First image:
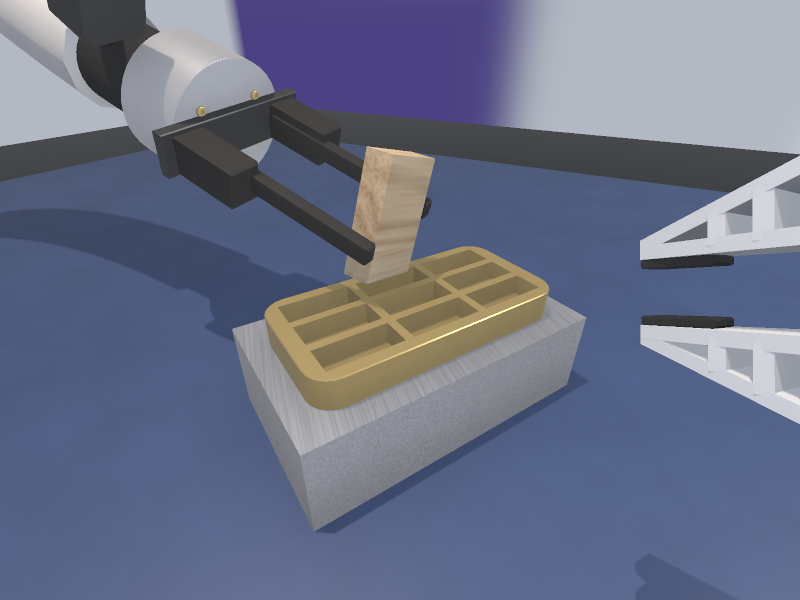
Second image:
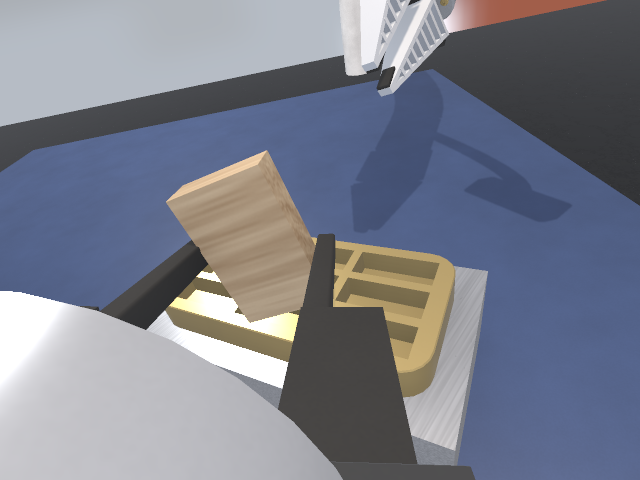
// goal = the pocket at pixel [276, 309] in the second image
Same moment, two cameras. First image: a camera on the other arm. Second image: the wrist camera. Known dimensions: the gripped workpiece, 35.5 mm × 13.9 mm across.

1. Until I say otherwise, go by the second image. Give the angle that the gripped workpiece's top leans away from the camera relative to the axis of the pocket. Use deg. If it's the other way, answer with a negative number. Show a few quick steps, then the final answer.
If it were straight, the gripped workpiece would be seen about 47° from end-on
It's seen about 57° from end-on
Its top leans 57 - 47 = 10° further from the camera, so its lower end points nearer to the camera
So: 10
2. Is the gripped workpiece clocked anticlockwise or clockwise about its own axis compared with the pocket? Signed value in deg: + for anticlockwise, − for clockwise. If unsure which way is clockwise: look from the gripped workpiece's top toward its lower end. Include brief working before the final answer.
Across its lower end, its midline runs from [253, 311] to [331, 289]
Matched to the pocket, that would run from [259, 300] to [326, 301]
So it's rolled about 22° anticlockwise
So: 22
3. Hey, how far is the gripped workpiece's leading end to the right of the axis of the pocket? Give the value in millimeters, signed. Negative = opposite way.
6.7
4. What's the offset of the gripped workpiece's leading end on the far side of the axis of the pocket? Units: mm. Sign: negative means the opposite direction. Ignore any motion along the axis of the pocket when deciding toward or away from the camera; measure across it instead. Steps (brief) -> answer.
The second image: lower end at [291, 301], pocket at [276, 309]
The first image: lower end at [377, 272], pocket at [392, 280]
Let g be the gap along the axis, d the offset away from the second image's camera, and s the offset to the right in the second image
s ≈ 6.7 mm
In the second image it looks 1.0 mm out along the axis: 0.73 g + 0.69 d - 0.02 s = 1.0
In the first image it looks -7.7 mm across the axis (right is positive): 0.97 d - 0.25 s = -7.7
Solving: g = 7.4 mm, d = -6.2 mm
So: -6.2
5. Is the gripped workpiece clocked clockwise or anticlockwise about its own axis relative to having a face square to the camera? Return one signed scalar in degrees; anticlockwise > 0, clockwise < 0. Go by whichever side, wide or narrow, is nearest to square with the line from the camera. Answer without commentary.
-28
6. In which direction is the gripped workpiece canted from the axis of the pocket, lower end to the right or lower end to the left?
Right
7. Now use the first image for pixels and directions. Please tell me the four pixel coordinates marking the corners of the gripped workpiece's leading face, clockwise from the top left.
[343, 273], [386, 262], [407, 271], [366, 284]
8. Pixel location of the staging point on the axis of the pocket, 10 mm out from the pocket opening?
[392, 263]
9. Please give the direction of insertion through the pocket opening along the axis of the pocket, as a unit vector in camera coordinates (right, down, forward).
[-0.01, 0.85, 0.53]
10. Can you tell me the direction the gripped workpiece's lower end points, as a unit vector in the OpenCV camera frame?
[-0.22, 0.89, 0.39]
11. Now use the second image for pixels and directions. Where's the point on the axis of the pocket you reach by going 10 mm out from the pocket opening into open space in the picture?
[271, 292]
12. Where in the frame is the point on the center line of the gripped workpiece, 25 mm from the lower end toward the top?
[262, 253]
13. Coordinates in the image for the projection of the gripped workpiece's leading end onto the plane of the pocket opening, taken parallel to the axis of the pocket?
[295, 313]
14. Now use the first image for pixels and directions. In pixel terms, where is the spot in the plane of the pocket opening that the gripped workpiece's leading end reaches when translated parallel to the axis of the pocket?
[377, 285]
